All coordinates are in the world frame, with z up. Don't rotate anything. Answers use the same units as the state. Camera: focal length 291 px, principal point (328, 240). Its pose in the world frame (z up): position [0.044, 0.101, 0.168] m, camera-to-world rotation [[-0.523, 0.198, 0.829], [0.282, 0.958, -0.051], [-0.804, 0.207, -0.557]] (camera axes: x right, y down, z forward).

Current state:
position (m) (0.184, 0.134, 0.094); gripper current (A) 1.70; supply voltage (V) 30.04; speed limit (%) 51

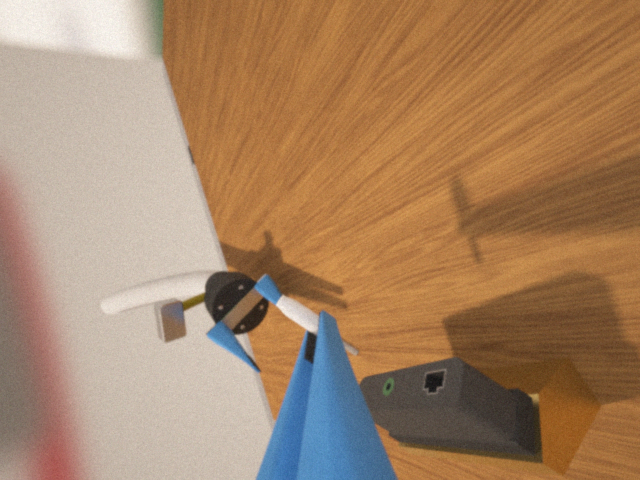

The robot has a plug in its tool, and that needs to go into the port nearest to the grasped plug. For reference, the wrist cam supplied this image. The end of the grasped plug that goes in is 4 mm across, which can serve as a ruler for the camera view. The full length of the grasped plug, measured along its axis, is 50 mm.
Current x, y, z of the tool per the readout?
(0.184, 0.134, 0.094)

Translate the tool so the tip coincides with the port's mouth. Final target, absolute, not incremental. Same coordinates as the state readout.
(0.182, 0.158, 0.083)
